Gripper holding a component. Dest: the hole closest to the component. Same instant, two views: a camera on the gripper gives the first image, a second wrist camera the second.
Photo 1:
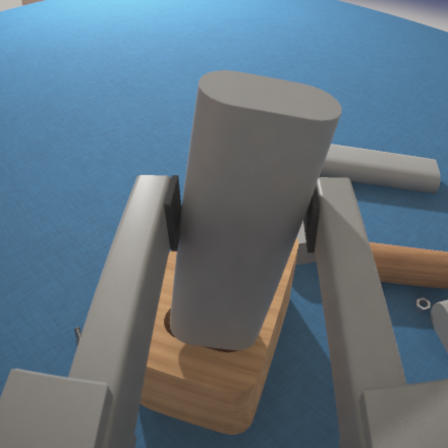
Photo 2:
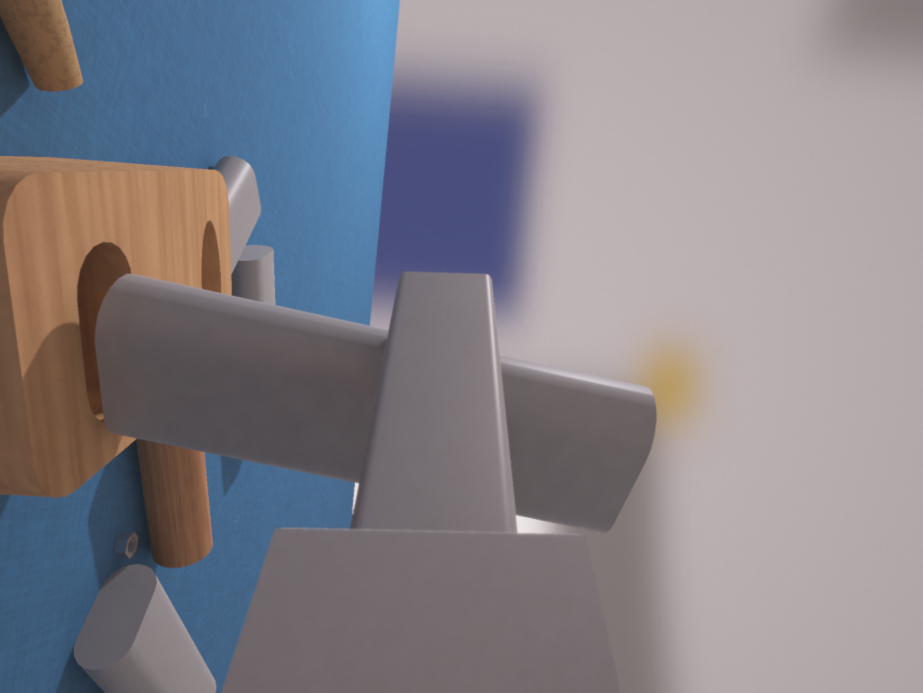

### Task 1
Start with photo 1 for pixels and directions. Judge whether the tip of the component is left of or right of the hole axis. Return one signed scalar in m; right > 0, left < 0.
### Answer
0.0032
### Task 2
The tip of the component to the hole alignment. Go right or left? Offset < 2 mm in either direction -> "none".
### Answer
left
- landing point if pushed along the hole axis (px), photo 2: [106, 355]
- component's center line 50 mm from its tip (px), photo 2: [334, 400]
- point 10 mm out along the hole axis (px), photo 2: [153, 337]
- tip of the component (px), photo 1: [214, 328]
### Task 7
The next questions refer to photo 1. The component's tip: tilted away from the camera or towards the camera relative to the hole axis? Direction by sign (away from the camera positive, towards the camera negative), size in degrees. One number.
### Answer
4
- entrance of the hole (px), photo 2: [111, 334]
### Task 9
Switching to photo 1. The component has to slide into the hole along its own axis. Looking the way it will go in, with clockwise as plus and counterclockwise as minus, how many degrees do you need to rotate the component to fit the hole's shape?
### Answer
+15°
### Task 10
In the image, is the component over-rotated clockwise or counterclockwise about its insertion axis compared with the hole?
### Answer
counterclockwise
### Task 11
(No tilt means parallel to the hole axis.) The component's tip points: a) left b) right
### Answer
a
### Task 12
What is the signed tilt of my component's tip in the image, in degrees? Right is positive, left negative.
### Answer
-8°
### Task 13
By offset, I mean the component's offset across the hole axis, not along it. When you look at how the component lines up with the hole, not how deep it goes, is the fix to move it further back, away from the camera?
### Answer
Yes
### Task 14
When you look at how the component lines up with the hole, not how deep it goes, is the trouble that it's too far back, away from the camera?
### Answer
No
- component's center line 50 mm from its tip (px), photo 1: [230, 261]
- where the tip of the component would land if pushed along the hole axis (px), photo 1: [214, 333]
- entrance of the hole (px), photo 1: [207, 326]
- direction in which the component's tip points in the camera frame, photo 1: [-0.20, 0.80, 0.57]
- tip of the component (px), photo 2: [125, 356]
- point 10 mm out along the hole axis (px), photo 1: [206, 314]
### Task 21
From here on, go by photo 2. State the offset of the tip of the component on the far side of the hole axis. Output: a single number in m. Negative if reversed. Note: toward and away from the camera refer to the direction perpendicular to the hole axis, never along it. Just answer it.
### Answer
-0.0011
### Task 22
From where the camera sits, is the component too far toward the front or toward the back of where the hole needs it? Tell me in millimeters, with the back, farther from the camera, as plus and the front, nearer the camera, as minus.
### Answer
-1.1 mm
